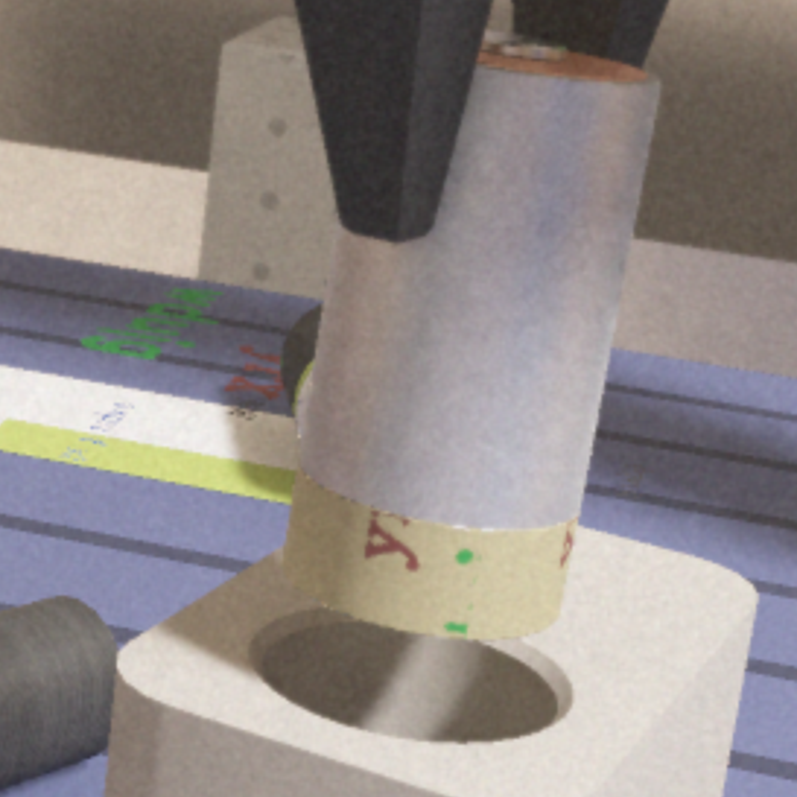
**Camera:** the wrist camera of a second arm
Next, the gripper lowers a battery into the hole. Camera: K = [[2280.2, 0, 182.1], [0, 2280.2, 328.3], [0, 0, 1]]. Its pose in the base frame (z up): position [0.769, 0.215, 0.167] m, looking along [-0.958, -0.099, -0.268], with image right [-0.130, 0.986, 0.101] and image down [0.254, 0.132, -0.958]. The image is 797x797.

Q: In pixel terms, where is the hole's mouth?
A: (410, 669)
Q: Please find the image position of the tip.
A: (419, 588)
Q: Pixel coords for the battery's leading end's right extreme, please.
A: (559, 614)
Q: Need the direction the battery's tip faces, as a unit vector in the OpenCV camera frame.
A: [-0.14, 0.96, 0.23]
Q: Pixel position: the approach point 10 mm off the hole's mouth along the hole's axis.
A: (424, 570)
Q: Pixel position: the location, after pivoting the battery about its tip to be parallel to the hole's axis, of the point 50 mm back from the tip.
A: (494, 53)
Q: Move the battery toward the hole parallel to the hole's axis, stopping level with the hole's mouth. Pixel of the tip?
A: (407, 673)
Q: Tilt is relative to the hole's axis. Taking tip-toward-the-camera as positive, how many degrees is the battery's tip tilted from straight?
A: 2 degrees
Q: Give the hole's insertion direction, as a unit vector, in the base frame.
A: [0.00, 0.00, -1.00]
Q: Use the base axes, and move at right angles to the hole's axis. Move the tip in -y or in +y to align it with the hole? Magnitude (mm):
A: +y, 0.2 mm
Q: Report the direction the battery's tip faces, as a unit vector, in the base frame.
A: [0.04, -0.03, -1.00]
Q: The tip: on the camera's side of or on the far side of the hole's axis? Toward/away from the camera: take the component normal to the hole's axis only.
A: camera's side
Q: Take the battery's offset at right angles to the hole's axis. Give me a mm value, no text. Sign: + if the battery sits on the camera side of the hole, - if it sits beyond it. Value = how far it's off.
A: 1.1
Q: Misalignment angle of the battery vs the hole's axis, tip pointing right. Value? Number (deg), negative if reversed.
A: -2
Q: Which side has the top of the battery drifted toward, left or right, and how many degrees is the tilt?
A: Right, 2°
